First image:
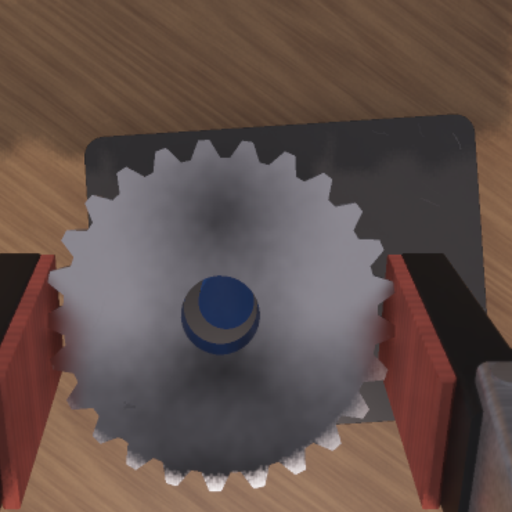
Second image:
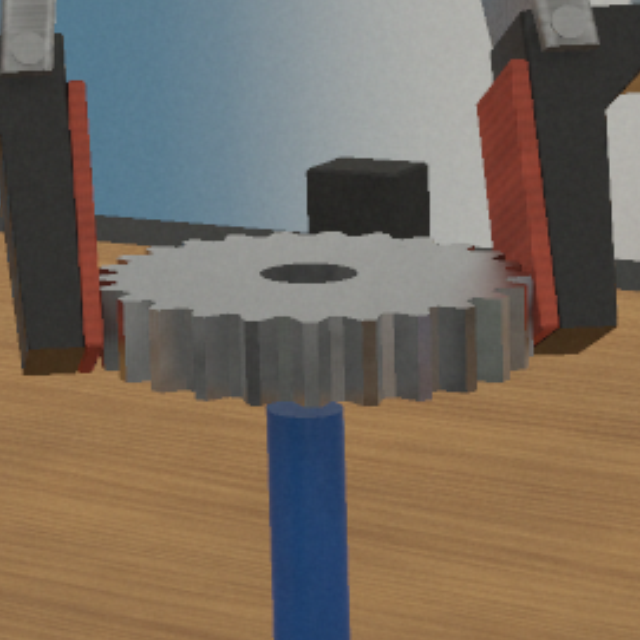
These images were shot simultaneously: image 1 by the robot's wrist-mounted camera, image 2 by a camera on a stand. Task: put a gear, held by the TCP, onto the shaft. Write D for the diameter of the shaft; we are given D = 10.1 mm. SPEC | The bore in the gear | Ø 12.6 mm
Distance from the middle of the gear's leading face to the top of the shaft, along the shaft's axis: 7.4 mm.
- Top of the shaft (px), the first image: [226, 301]
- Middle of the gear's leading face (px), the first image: [220, 307]
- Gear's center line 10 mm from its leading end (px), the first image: [220, 314]
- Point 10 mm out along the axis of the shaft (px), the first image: [226, 307]
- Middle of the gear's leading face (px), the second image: [310, 352]
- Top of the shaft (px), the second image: [304, 407]
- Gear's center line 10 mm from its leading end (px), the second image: [308, 278]
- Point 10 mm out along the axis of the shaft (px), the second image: [302, 333]
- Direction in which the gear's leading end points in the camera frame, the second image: [0.06, 0.99, 0.12]
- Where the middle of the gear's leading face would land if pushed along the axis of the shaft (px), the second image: [312, 407]
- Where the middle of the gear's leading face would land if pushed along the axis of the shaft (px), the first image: [220, 302]
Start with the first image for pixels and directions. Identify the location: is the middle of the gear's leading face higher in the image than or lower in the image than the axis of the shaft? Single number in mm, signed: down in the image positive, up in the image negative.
+0.2
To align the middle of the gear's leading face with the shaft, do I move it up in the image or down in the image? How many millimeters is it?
Up, 0.2 mm
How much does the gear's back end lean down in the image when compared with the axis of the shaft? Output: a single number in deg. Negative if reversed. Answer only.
0
